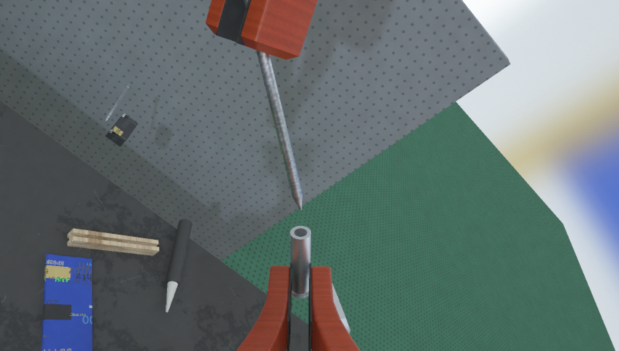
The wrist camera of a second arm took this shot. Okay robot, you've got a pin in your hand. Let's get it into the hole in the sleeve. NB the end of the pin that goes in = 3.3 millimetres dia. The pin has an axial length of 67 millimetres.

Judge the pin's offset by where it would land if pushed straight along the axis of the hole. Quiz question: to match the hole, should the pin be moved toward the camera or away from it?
Away from it
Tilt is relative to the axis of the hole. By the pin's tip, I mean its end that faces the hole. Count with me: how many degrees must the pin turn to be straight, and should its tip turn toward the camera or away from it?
14 degrees, away from the camera.
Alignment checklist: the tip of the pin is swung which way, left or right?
right
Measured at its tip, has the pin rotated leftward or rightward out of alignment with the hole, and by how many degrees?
Rightward, 12°
